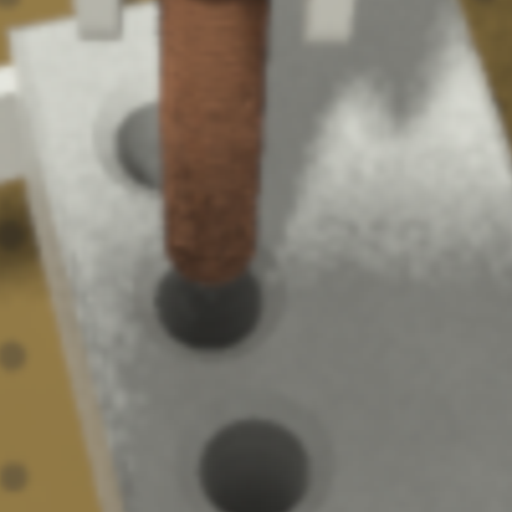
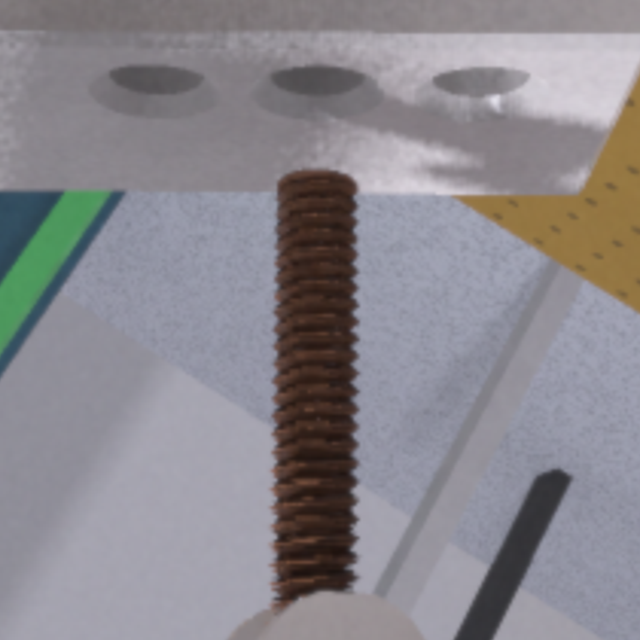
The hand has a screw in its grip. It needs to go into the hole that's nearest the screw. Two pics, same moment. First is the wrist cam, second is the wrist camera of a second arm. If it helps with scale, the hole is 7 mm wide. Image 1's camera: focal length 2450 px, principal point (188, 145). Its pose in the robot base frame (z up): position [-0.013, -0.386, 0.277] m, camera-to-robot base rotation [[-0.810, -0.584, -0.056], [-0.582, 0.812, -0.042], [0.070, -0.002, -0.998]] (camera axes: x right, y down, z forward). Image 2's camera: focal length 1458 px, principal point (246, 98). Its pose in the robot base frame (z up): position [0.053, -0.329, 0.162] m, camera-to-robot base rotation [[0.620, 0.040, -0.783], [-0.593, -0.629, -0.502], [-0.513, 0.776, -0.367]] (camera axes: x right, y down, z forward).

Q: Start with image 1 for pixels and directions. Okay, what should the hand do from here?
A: It's lined up and straight, so slide it straight in.

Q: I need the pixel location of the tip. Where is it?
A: (210, 243)

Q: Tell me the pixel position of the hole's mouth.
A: (209, 292)

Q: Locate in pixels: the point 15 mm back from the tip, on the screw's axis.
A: (211, 122)

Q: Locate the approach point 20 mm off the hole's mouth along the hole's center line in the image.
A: (211, 139)

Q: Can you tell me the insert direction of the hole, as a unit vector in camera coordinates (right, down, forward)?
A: [0.00, 0.49, 0.87]

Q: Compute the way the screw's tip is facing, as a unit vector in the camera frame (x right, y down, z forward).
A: [0.00, 0.49, 0.87]

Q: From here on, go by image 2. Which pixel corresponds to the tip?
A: (317, 182)

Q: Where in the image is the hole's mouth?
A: (317, 94)

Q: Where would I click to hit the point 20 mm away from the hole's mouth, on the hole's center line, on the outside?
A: (315, 363)

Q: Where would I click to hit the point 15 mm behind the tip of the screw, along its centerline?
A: (315, 391)

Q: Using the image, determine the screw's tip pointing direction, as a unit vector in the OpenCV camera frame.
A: [0.03, -0.92, 0.40]

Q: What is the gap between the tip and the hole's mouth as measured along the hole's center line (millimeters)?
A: 6.9

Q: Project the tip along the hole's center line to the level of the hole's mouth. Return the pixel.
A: (317, 94)

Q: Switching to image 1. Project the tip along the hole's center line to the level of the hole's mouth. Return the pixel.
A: (209, 292)
